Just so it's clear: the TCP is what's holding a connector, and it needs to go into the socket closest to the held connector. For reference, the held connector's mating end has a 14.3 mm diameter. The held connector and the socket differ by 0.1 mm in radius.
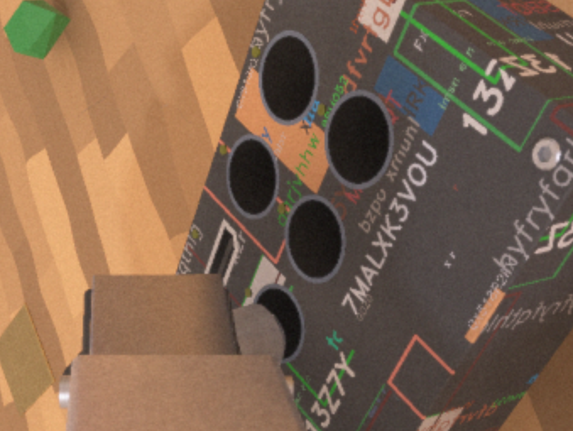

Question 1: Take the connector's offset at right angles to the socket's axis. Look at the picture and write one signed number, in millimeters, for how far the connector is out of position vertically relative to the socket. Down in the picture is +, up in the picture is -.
+2 mm

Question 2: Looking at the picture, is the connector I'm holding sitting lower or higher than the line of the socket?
lower

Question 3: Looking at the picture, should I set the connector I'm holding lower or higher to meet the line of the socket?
higher

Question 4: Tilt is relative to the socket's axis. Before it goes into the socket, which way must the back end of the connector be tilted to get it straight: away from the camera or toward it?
The back end must be tilted 4° toward the camera.

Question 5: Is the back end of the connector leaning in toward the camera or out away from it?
away

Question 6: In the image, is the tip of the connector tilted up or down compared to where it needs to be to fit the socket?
up

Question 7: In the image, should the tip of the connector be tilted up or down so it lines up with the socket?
down
